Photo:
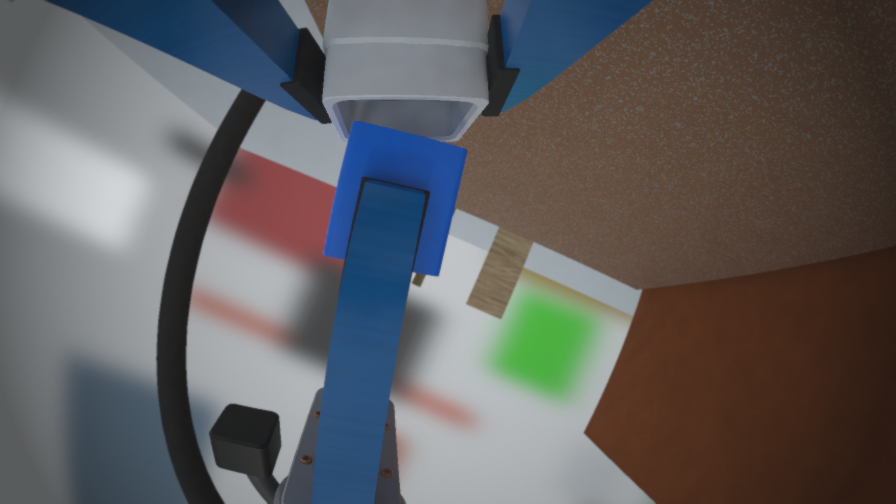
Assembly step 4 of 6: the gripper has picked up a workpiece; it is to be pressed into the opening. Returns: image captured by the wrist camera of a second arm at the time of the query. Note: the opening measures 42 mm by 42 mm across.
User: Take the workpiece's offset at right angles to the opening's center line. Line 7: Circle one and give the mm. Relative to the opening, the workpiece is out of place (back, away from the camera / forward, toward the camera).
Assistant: Back, away from the camera, 6.1 mm
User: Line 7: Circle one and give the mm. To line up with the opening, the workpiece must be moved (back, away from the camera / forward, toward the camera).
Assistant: Forward, toward the camera, 6.1 mm
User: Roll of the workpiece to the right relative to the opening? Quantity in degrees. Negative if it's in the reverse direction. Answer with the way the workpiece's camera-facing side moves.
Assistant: 6
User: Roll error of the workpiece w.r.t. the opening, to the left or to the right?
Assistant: right
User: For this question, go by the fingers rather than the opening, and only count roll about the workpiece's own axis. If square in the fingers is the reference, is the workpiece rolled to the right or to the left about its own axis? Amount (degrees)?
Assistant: 6° right
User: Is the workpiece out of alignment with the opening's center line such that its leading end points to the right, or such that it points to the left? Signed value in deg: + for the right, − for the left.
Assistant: 14
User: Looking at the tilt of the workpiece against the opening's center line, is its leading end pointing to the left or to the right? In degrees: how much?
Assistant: 14° right
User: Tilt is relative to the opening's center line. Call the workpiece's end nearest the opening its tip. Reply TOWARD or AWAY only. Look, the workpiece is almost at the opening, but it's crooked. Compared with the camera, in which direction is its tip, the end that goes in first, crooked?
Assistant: TOWARD
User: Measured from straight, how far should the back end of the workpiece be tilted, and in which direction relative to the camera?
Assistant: 4°, toward the camera
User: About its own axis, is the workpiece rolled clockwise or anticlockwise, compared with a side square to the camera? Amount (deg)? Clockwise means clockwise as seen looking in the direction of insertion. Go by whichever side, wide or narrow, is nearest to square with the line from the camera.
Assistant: 6° clockwise
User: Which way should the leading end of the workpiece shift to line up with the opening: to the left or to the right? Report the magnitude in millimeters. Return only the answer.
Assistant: 0.5 mm left
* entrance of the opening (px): [402, 123]
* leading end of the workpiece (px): [404, 143]
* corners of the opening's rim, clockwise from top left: [334, 102], [476, 103], [450, 139], [349, 140]
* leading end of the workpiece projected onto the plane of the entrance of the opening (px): [404, 128]
